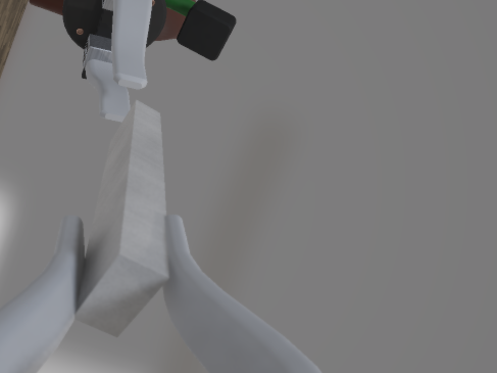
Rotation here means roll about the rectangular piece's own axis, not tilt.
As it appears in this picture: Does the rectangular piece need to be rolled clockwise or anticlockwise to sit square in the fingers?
Anticlockwise
